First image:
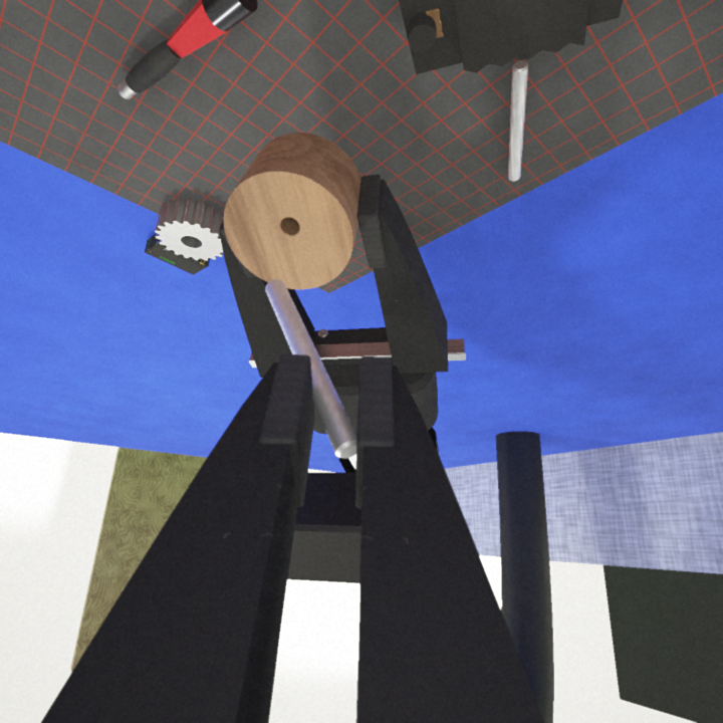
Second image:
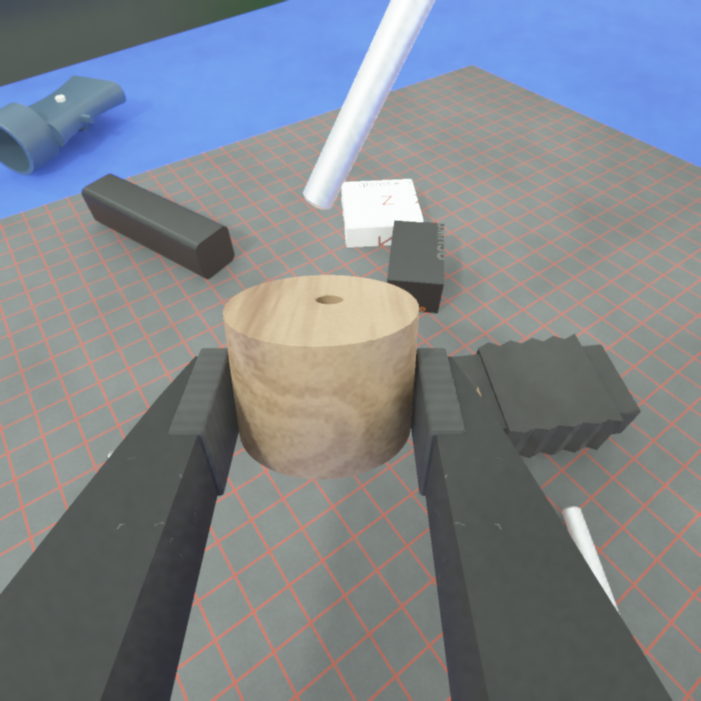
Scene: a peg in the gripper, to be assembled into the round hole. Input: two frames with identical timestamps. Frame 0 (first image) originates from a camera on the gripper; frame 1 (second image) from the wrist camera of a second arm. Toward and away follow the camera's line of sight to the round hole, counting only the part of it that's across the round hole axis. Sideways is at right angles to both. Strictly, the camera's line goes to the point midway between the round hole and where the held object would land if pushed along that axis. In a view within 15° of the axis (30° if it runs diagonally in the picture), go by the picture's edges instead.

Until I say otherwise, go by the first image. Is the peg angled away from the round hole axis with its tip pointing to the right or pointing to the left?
Left

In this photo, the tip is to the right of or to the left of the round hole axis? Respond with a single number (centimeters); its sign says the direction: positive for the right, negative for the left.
0.23

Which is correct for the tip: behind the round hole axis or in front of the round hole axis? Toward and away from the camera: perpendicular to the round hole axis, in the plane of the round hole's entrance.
Behind

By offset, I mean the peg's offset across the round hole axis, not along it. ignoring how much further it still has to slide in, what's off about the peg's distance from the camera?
it's too far
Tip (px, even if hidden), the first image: (274, 286)
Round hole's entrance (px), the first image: (290, 226)
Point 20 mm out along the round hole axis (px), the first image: (272, 267)
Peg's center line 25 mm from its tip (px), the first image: (303, 349)
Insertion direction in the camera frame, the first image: [0.11, -0.71, 0.70]
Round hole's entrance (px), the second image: (329, 298)
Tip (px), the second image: (315, 203)
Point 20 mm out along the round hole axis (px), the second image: (326, 192)
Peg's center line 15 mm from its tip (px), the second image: (358, 113)
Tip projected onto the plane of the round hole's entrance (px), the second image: (319, 310)
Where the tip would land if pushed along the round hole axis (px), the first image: (290, 247)

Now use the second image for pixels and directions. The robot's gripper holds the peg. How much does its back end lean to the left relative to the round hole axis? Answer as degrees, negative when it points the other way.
-27

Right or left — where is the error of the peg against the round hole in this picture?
Left

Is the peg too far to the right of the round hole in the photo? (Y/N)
N

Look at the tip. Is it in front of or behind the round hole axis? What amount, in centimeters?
0.62 cm in front
